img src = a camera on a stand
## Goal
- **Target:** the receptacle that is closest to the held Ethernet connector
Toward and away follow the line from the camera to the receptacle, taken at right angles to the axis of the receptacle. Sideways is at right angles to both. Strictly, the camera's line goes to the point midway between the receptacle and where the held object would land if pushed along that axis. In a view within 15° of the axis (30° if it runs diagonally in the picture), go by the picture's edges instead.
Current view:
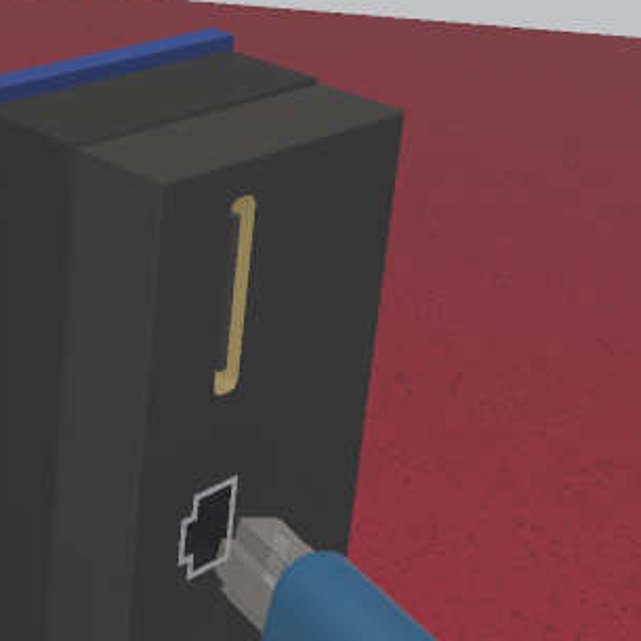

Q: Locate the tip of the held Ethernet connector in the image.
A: (249, 553)
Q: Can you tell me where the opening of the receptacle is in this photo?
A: (211, 527)
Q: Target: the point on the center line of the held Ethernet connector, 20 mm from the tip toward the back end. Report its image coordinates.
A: (324, 628)
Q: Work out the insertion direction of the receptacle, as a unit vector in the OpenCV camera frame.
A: [-0.67, -0.28, 0.69]
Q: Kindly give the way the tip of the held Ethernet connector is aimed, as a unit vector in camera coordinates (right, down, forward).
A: [-0.40, -0.30, 0.87]
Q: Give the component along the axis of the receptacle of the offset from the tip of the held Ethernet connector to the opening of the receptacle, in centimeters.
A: 0.8 cm
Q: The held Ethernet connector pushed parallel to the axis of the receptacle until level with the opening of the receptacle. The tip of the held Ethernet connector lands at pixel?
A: (208, 529)
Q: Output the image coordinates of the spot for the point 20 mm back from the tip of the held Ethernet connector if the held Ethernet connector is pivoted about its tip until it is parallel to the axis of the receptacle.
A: (359, 618)
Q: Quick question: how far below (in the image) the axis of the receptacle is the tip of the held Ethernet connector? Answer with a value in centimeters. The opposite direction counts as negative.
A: 0.1
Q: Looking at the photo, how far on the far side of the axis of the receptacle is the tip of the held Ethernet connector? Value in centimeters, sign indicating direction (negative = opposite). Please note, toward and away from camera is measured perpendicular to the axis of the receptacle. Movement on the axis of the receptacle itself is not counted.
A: -0.1
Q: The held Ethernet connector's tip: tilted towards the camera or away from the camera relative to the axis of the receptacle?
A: away
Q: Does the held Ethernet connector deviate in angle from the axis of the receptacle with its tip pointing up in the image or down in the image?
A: up
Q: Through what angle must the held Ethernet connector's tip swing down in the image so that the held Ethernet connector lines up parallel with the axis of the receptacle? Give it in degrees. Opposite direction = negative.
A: 10
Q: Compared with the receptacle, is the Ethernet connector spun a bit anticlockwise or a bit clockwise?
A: clockwise
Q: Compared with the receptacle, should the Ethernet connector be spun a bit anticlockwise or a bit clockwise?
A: anticlockwise
